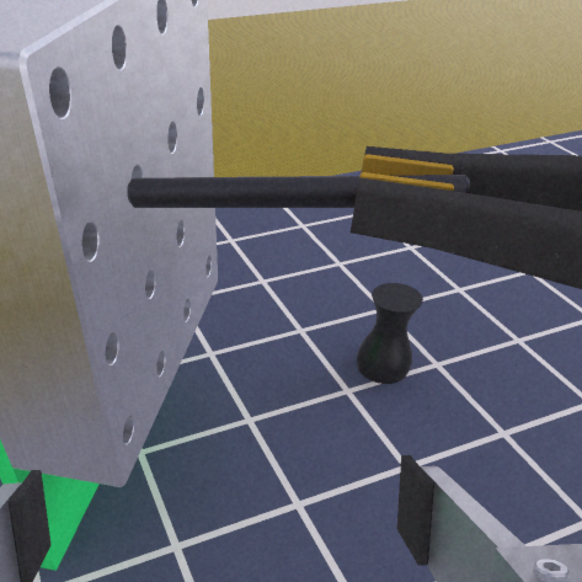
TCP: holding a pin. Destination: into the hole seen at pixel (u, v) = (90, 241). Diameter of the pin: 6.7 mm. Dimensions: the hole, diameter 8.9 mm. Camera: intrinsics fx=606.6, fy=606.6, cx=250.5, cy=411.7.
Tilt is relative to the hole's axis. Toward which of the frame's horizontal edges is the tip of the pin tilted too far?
Toward the bottom edge
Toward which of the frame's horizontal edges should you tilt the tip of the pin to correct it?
Toward the top edge
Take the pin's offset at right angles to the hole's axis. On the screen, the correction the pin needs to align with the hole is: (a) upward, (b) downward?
(b) downward
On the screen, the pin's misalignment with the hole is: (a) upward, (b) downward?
(a) upward
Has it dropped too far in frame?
No
